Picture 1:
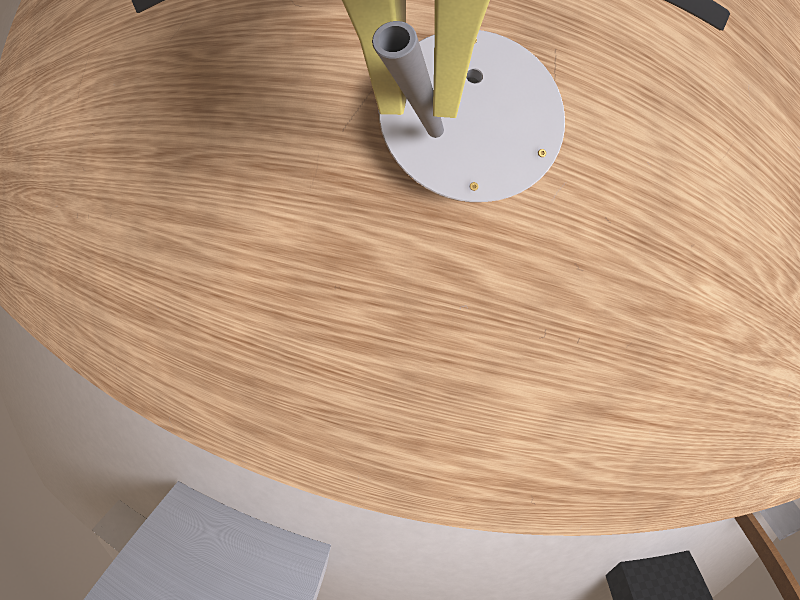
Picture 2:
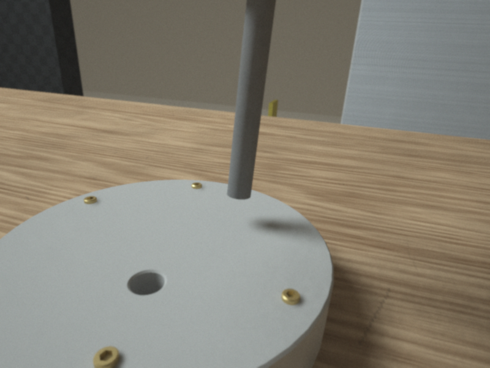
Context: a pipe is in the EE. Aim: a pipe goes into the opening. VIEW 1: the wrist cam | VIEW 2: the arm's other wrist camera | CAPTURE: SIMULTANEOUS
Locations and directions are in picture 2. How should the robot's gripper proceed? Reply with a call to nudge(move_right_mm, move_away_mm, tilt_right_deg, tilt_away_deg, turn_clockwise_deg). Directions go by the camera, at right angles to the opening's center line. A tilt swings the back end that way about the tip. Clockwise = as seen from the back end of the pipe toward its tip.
nudge(-24.3, -27.3, -4, -3, 0)

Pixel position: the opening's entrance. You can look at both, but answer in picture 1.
(474, 75)

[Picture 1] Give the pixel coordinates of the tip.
(435, 129)

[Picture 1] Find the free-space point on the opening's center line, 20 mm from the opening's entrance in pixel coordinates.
(478, 59)

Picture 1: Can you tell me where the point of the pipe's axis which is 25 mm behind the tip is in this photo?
(431, 119)

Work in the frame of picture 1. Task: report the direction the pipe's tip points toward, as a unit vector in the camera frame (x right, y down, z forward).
[0.17, -0.33, 0.93]

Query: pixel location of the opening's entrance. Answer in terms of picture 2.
(147, 281)

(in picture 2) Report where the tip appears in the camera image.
(238, 194)

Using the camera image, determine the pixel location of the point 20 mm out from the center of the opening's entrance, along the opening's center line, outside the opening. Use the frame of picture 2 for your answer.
(141, 205)

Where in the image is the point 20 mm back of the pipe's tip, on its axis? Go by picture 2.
(246, 131)

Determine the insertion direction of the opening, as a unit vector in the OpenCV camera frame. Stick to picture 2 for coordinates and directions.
[-0.05, 0.92, 0.39]

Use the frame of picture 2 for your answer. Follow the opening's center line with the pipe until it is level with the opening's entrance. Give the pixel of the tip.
(237, 221)

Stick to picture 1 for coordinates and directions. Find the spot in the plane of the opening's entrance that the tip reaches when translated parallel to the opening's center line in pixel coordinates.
(435, 134)
